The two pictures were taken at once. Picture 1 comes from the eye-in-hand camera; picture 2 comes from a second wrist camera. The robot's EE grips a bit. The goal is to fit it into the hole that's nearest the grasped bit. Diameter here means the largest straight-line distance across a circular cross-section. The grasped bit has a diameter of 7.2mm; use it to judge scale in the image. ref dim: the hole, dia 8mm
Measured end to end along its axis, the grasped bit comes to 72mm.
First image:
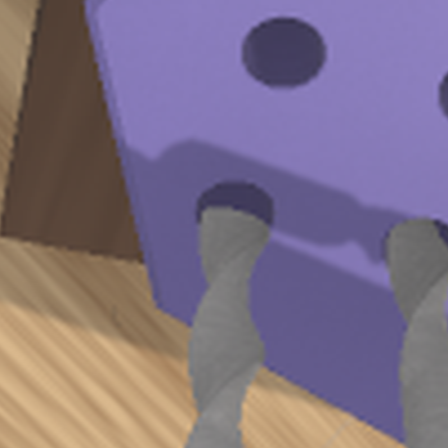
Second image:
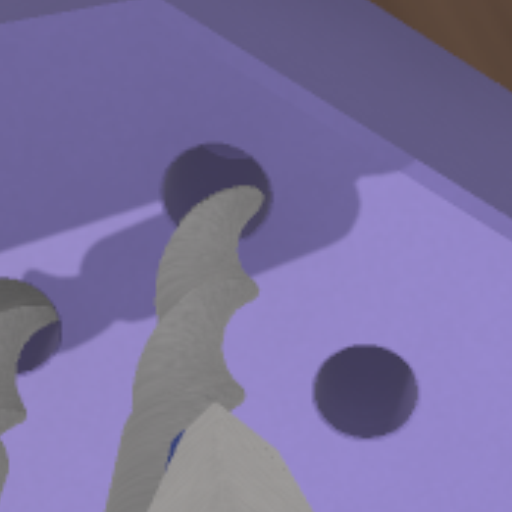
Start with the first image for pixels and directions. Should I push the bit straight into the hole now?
No. Swing the bit's tail end 2 degrees to the right, pivoting on its leading end. Move the bit 0.7 mm further from the camera. Then guide it straight in.
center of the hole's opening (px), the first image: (235, 214)
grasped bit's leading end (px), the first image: (235, 223)
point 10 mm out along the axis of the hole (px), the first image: (235, 275)
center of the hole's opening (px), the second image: (216, 195)
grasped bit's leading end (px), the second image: (220, 214)
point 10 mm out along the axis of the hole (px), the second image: (204, 247)
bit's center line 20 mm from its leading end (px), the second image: (202, 317)
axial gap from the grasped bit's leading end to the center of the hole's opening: 2.4 mm
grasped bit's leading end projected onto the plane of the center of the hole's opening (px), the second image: (223, 202)
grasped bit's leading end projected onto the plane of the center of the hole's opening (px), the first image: (235, 208)
